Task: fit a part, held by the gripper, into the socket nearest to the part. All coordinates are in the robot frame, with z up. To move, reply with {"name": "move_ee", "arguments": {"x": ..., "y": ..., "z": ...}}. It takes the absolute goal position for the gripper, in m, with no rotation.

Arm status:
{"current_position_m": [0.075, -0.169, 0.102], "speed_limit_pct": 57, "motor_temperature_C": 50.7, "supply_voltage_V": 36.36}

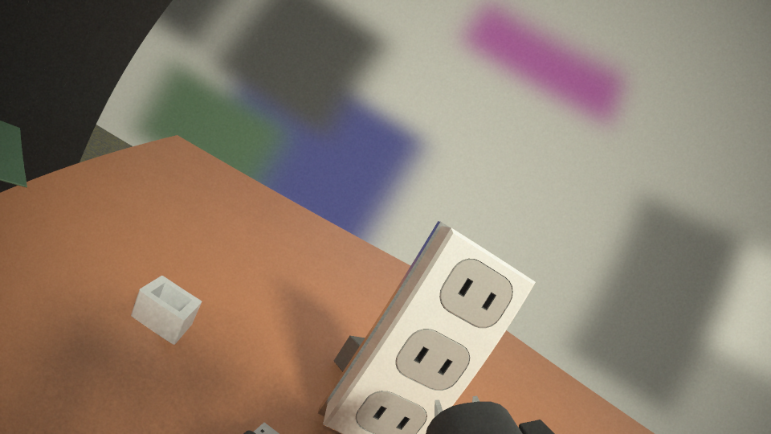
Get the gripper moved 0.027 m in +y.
{"name": "move_ee", "arguments": {"x": 0.075, "y": -0.142, "z": 0.102}}
